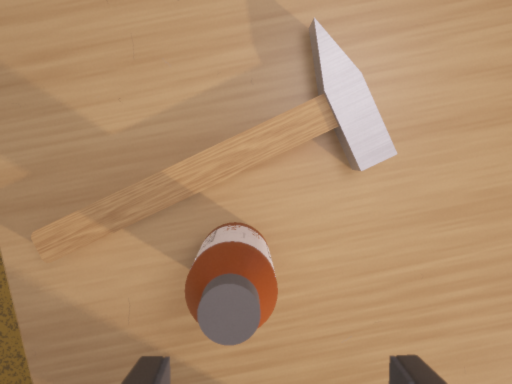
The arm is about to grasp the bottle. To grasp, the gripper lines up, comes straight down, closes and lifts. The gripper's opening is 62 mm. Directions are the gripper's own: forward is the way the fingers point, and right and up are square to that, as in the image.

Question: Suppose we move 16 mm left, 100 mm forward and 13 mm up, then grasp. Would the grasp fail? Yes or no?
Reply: Yes

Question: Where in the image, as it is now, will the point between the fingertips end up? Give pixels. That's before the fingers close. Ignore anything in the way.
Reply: (233, 259)

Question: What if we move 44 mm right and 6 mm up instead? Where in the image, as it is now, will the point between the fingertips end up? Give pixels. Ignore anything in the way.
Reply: (433, 361)
